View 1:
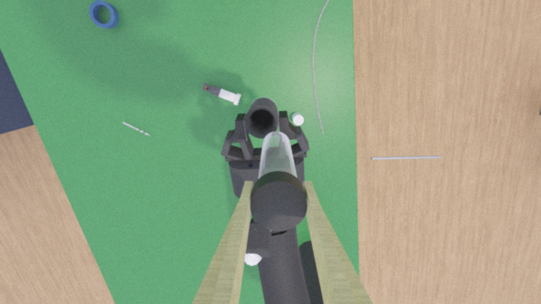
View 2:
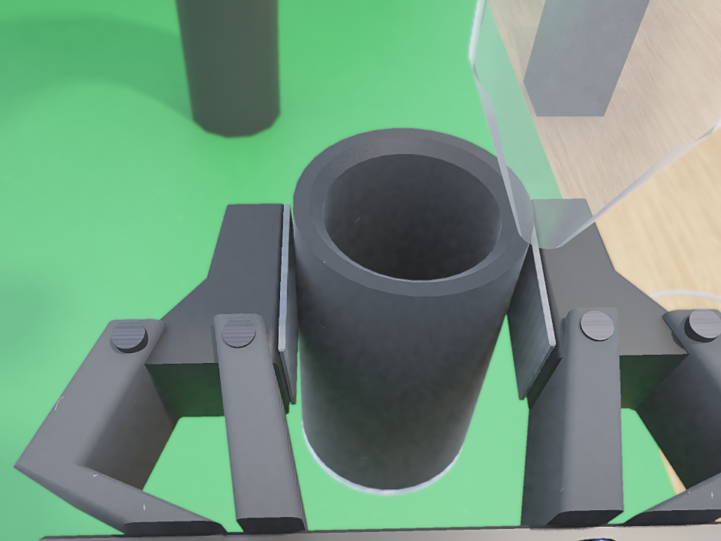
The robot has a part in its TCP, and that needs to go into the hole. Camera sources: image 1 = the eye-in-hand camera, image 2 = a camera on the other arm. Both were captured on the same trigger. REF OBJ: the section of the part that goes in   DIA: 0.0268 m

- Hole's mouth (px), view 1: (261,122)
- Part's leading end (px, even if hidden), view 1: (276,137)
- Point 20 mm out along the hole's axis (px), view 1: (260,126)
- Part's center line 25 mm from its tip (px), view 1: (276,145)
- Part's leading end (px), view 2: (543,229)
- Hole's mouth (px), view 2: (413,202)
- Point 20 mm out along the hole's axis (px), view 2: (428,92)
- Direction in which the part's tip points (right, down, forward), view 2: [-0.04, 0.65, 0.76]
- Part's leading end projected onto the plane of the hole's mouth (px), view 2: (525,281)
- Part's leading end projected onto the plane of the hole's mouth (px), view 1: (276,135)

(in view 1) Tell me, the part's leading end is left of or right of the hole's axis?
Right

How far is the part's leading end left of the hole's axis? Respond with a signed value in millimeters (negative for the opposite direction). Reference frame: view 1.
-15.8

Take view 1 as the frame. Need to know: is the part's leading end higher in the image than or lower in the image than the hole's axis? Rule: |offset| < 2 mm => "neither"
Lower

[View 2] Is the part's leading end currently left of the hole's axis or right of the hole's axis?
Right

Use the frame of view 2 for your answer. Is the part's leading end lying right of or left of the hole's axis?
Right
